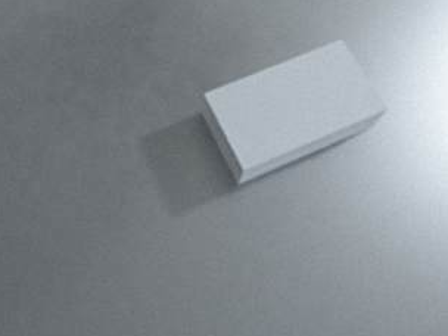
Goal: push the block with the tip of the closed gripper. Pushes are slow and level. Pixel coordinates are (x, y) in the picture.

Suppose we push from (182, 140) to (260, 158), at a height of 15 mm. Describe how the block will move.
It slides, and turns counterclockwise by about 20° (seen from above).

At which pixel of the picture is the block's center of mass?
(290, 110)

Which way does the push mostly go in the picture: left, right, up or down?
right
